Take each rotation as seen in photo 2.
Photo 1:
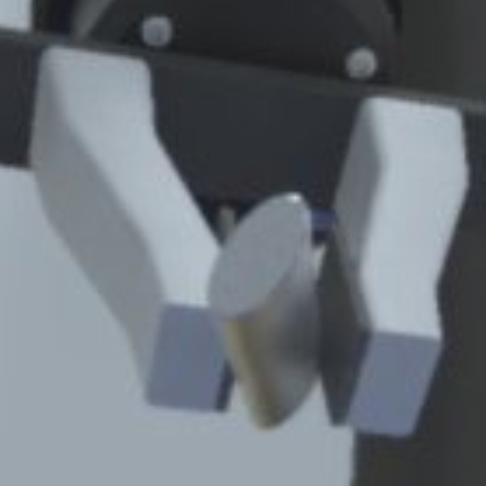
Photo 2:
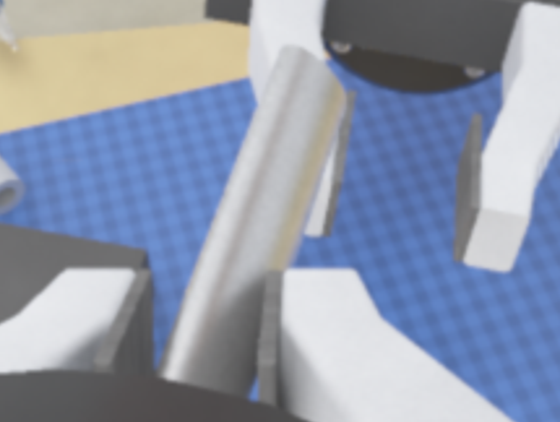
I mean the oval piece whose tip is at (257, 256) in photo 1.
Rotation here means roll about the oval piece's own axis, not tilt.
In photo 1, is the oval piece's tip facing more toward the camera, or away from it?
Toward
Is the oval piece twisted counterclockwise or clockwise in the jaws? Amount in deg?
Counterclockwise, 31 degrees
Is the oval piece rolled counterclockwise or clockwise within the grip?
Counterclockwise
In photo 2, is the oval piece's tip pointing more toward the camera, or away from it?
Away
